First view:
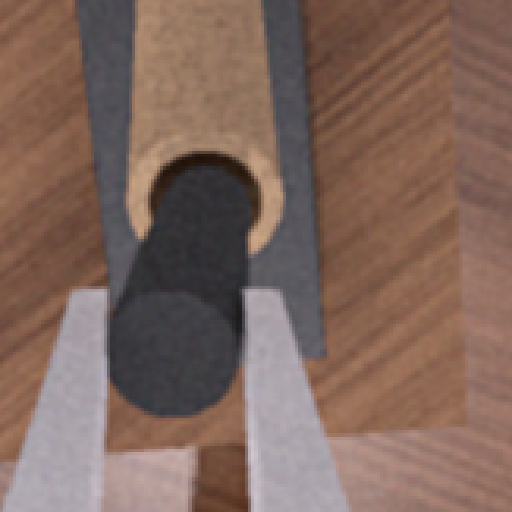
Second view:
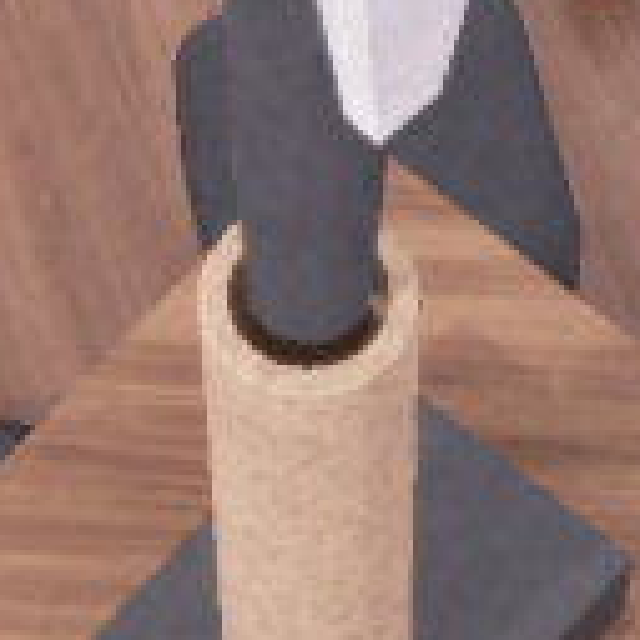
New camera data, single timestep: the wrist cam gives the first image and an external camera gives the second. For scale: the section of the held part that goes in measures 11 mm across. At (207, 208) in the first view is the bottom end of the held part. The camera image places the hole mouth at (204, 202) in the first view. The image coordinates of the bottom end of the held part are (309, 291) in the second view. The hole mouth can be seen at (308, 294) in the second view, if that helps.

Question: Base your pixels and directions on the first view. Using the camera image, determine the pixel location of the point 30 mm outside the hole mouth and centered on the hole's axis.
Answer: (209, 360)
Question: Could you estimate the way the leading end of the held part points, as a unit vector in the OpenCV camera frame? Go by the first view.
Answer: [0.11, -0.23, 0.97]
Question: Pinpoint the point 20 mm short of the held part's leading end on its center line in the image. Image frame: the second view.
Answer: (309, 118)
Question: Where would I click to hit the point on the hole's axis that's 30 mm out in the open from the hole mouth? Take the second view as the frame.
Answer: (304, 87)
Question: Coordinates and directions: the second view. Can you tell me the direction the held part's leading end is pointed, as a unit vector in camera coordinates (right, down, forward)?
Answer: [-0.01, 0.68, 0.73]
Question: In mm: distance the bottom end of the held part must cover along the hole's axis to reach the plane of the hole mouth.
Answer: 1.0 mm
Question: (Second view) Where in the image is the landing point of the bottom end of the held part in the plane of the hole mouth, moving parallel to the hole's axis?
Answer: (309, 297)
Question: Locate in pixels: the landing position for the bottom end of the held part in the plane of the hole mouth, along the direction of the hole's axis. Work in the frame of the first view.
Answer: (207, 203)
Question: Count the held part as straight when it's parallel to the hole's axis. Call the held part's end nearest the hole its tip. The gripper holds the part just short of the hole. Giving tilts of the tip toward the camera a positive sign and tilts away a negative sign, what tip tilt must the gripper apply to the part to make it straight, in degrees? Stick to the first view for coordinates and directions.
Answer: +6.8°
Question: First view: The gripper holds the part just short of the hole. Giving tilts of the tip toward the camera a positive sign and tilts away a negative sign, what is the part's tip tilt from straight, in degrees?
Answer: -6.8°
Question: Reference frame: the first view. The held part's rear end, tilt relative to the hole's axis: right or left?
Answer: left
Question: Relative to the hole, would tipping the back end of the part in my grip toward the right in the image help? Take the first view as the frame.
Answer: Yes
